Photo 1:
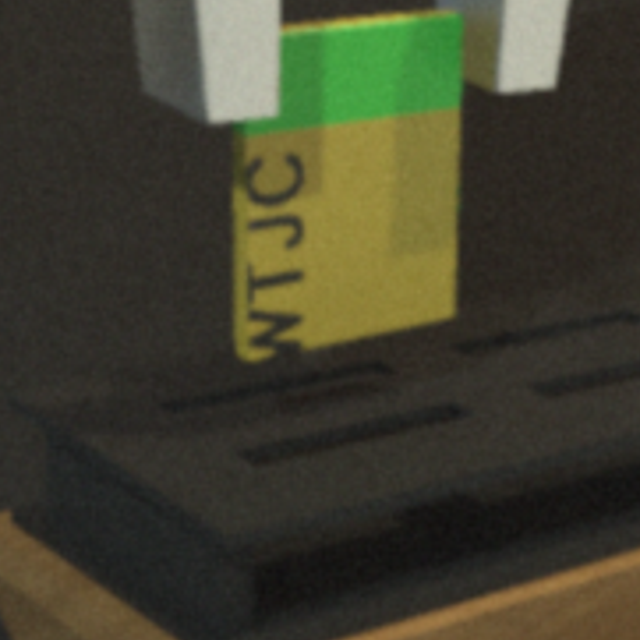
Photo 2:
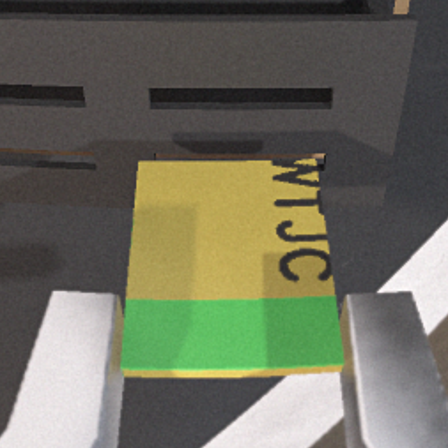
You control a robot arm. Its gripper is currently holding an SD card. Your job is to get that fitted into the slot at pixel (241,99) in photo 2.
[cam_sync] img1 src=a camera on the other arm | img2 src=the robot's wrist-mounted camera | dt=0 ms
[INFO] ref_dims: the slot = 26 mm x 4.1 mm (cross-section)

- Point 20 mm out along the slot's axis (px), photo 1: [365, 243]
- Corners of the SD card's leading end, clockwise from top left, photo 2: [138, 160], [315, 157], [314, 168], [139, 170]
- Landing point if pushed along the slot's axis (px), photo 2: [227, 124]
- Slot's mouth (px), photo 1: [359, 432]
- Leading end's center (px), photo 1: [348, 336]
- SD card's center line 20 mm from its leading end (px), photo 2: [230, 285]

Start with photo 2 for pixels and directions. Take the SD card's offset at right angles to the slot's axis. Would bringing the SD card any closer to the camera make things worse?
No

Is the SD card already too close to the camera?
No
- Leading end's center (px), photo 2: [227, 165]
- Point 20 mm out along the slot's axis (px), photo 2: [242, 207]
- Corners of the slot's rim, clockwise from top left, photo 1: [231, 451], [453, 401], [477, 415], [255, 466]
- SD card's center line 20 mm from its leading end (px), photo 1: [350, 144]
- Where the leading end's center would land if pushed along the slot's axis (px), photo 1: [346, 412]

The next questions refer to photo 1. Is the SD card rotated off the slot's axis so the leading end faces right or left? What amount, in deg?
Right, 1°

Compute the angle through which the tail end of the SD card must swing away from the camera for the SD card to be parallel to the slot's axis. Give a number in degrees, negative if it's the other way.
1
